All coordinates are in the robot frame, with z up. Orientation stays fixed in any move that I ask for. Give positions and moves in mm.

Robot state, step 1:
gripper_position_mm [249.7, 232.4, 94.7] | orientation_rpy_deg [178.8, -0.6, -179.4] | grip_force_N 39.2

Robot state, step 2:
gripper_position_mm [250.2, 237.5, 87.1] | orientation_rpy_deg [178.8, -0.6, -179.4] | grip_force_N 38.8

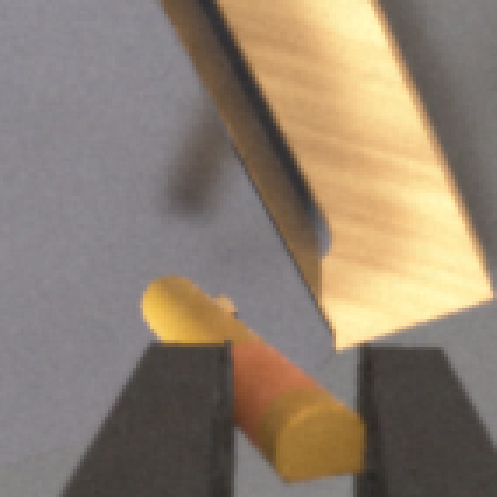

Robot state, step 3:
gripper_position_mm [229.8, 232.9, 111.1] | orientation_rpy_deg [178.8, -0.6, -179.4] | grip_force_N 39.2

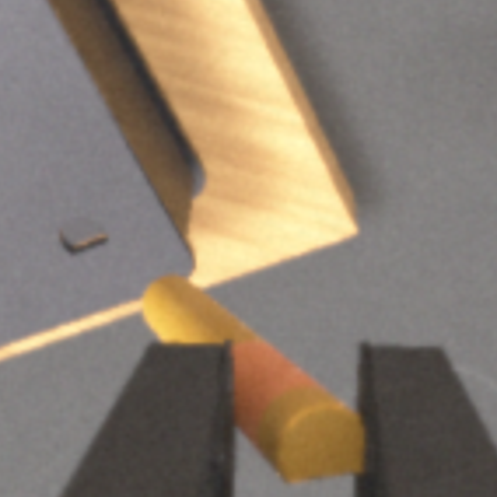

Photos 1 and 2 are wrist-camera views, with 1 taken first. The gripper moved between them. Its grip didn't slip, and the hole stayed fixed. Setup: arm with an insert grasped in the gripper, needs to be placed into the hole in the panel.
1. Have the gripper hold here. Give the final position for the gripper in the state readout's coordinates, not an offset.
[229.8, 232.9, 111.1]
